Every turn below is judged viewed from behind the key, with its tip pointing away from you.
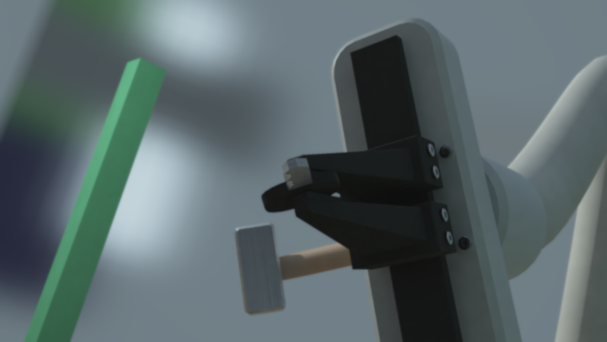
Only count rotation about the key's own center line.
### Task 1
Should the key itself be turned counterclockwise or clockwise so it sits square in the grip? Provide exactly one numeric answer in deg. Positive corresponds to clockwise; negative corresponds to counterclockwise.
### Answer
-9
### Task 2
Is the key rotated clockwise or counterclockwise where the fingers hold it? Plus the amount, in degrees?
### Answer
9 degrees clockwise
